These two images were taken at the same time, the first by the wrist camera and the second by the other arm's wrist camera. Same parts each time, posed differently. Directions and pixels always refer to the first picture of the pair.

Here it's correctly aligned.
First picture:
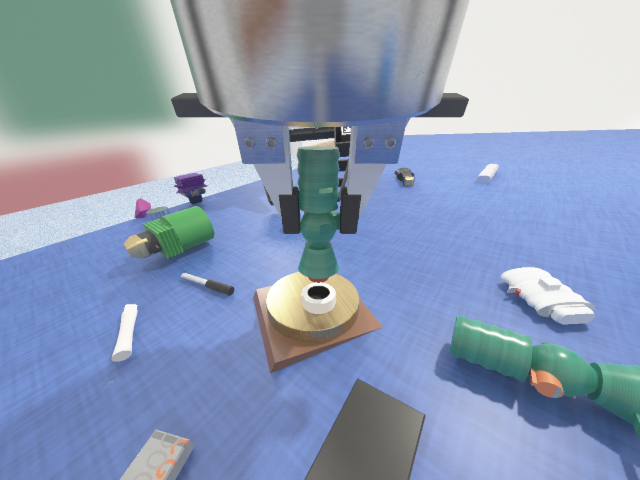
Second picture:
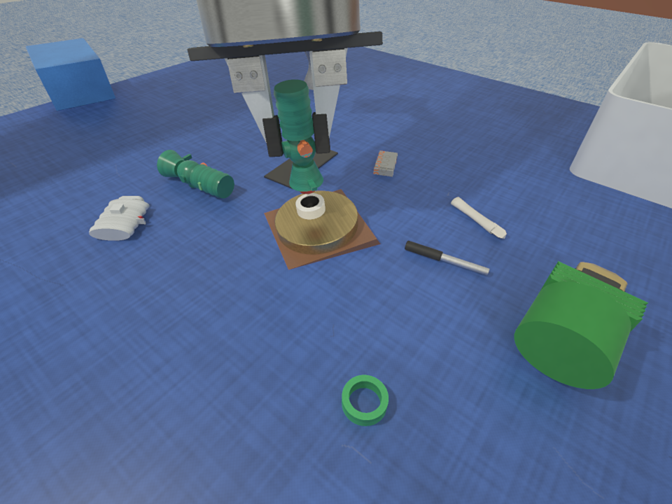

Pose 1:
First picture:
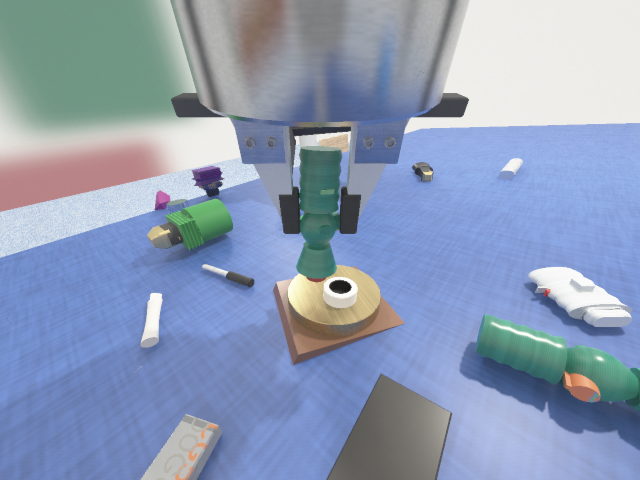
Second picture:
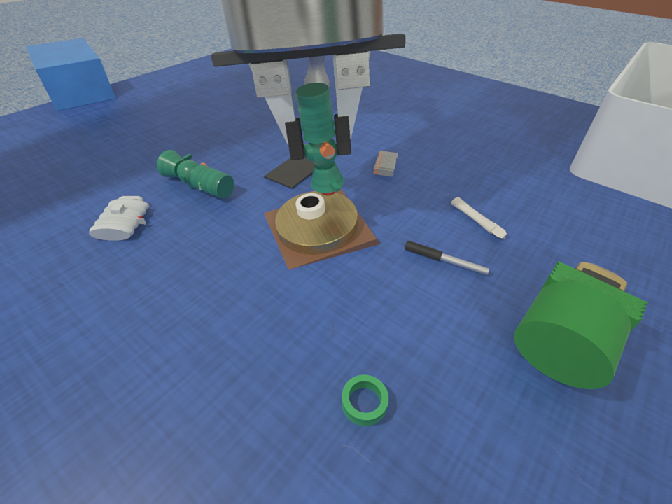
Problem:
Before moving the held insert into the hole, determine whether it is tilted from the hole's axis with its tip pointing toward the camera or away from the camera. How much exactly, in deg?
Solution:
0°
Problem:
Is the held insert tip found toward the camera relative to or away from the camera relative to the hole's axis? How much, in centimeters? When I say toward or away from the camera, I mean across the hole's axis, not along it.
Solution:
0.10 cm toward
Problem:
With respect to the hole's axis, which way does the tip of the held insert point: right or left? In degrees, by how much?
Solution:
2° left

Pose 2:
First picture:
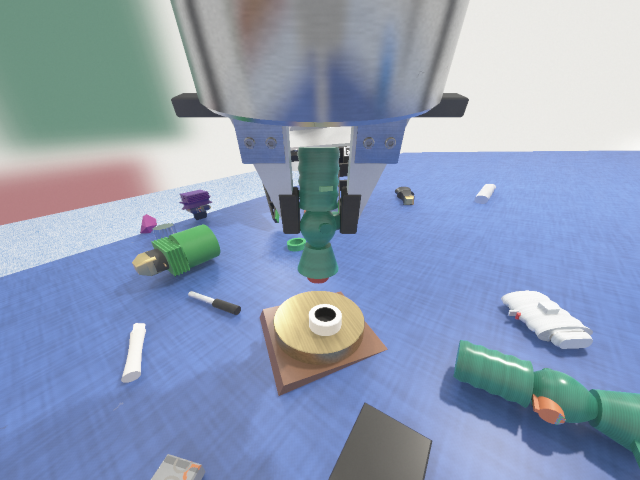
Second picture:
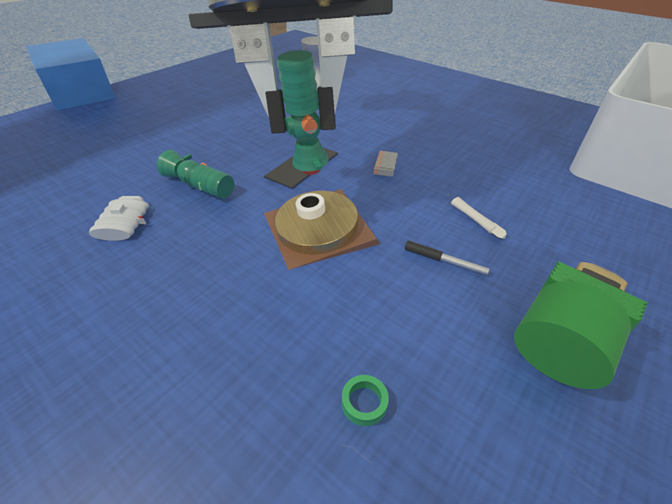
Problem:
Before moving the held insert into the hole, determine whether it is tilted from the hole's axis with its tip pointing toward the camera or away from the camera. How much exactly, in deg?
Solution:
0°
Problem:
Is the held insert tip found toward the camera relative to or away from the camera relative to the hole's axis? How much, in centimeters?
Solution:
0.04 cm toward
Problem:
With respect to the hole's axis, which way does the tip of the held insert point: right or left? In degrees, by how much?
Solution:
0°

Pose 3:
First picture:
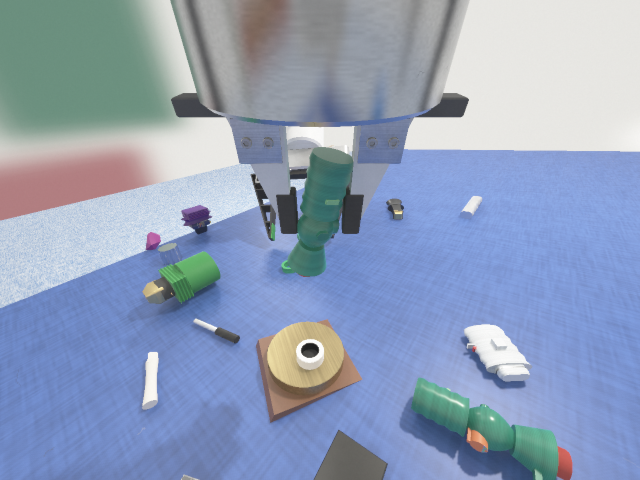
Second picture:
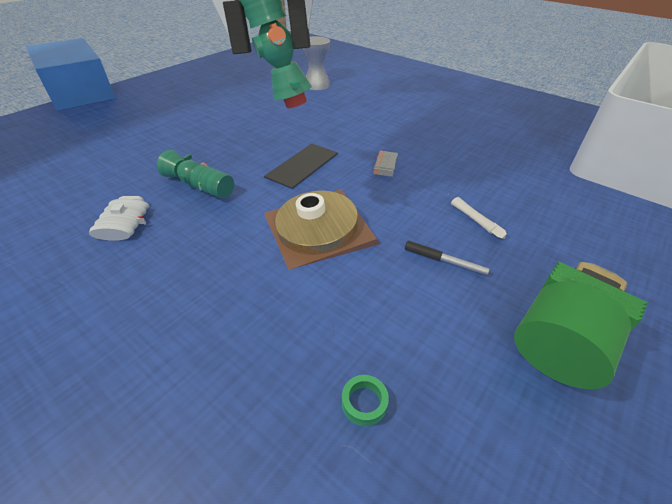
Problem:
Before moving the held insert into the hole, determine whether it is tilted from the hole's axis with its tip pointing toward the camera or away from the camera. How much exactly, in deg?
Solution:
13° away
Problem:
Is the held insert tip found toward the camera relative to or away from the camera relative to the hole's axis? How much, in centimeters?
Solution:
0.11 cm toward
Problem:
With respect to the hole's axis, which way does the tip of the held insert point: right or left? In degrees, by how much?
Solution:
11° left
